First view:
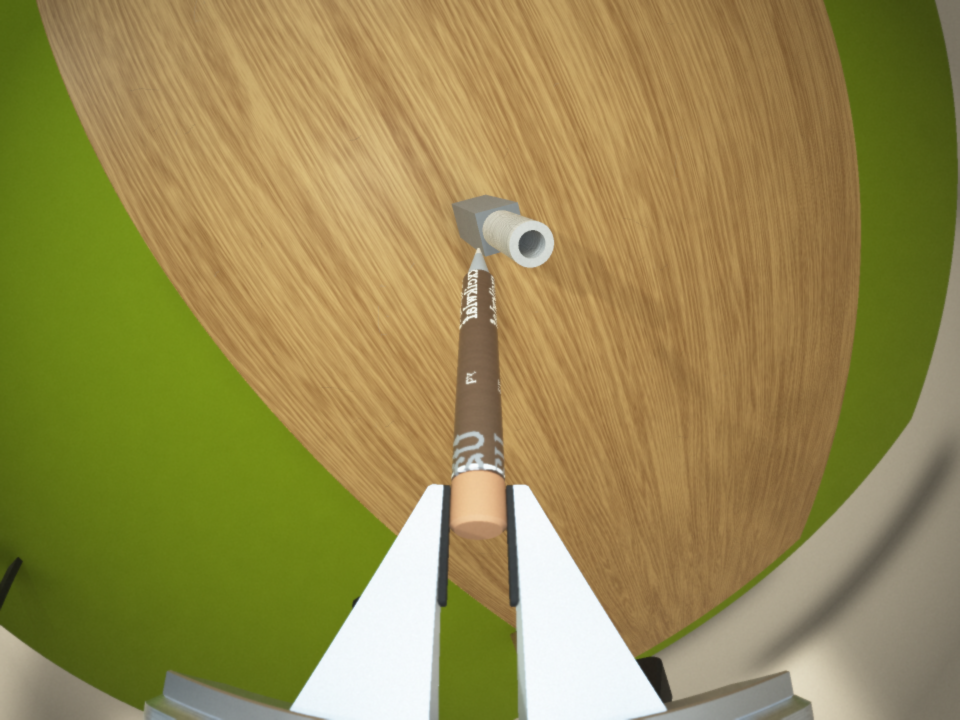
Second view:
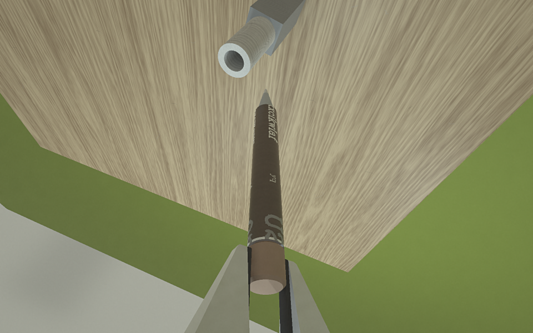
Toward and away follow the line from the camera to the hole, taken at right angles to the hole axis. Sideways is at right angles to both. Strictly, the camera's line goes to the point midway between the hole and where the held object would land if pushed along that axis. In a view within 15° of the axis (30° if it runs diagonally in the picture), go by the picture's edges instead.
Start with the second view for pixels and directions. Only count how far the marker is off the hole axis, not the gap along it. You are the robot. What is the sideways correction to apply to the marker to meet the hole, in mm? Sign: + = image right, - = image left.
-26 mm

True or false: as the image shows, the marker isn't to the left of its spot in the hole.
True

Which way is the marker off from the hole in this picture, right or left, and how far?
Right, 26 mm

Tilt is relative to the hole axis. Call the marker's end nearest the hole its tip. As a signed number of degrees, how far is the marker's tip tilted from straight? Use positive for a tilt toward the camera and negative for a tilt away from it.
-17°

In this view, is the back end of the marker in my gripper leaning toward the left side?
No

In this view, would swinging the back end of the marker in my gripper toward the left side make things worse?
No
